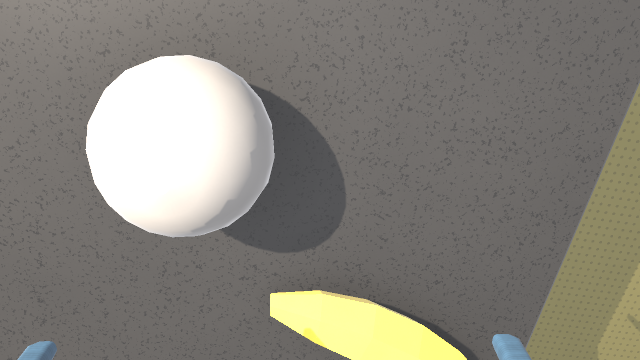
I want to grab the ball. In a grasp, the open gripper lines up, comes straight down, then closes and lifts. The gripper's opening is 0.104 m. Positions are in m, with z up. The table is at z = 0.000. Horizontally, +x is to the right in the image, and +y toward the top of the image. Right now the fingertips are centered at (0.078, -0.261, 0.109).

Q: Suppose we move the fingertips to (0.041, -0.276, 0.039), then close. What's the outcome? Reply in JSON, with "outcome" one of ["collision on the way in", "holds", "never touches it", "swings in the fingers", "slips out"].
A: {"outcome": "never touches it"}
